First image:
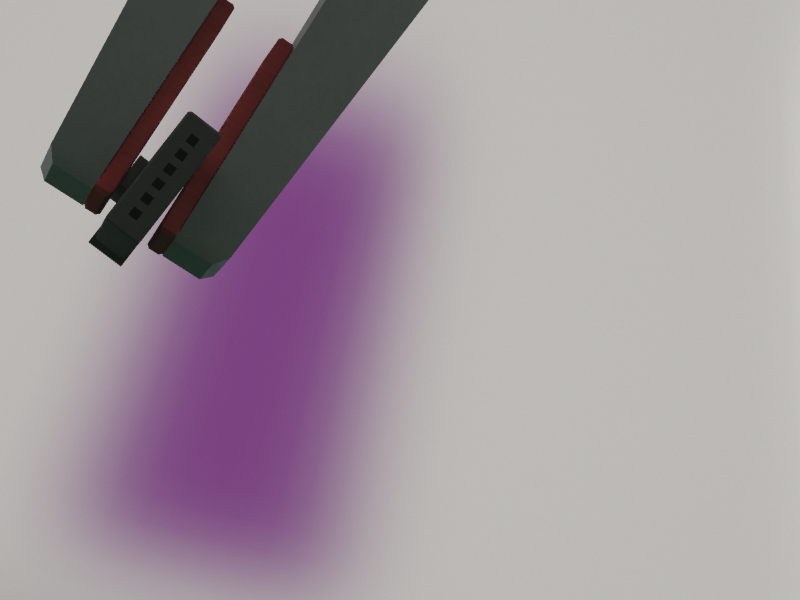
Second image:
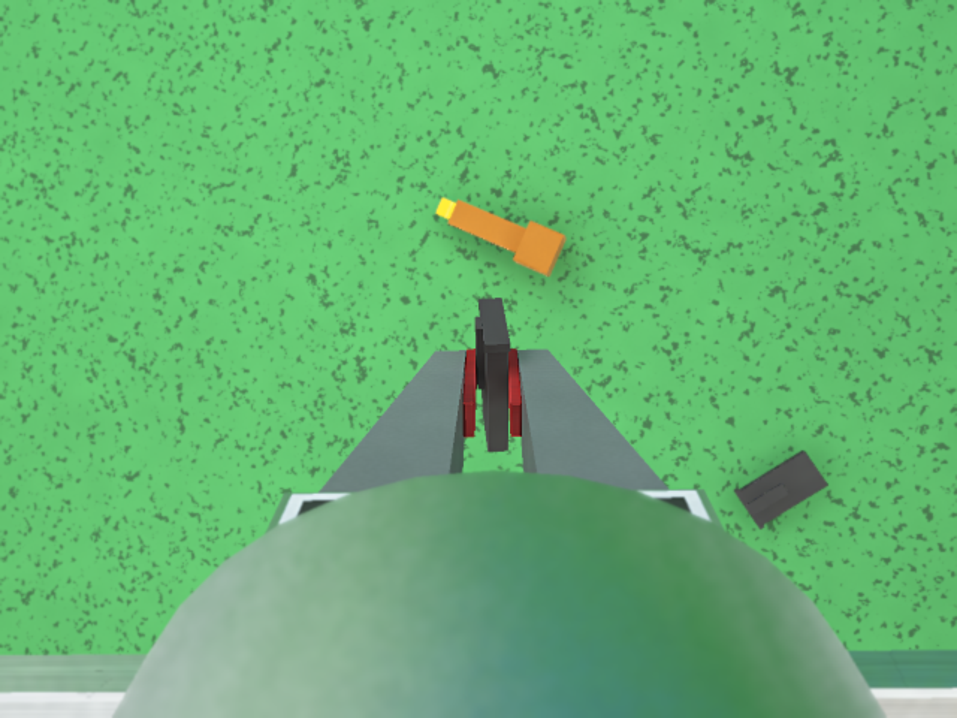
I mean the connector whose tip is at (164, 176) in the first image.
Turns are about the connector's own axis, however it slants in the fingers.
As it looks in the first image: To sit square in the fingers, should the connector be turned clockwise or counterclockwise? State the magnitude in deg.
Counterclockwise, 5°

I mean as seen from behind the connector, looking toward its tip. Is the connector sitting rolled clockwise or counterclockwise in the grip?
Counterclockwise

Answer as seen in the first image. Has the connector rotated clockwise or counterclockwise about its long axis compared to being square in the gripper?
Clockwise
